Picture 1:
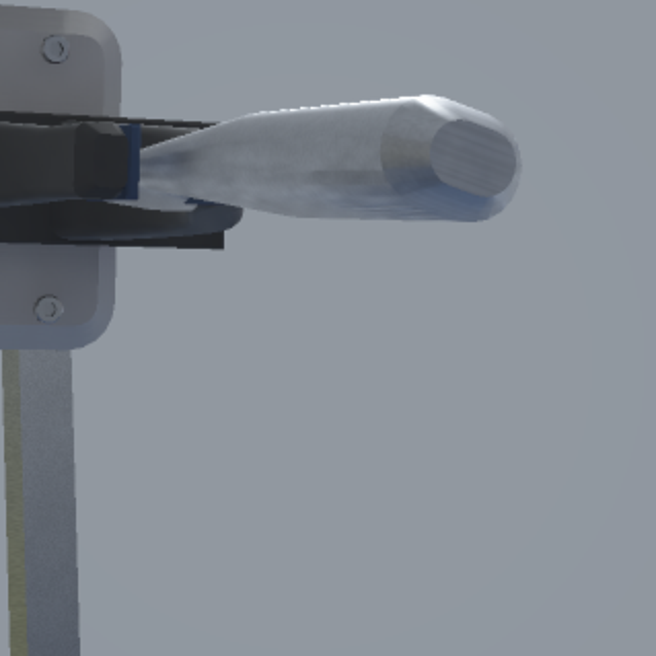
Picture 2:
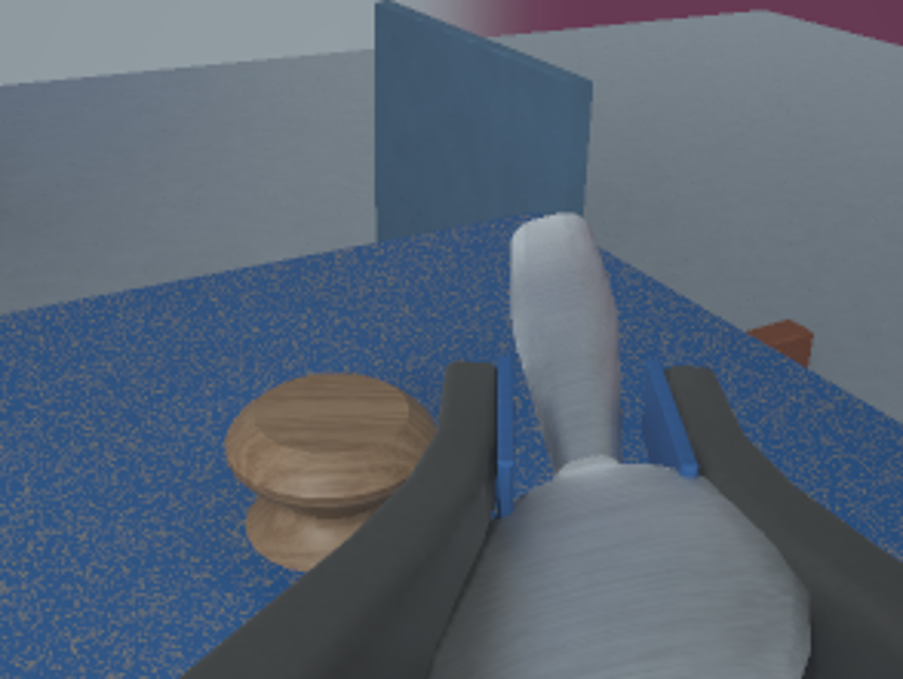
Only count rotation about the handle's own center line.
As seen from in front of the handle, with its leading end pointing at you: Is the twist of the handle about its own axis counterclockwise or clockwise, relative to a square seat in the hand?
Clockwise
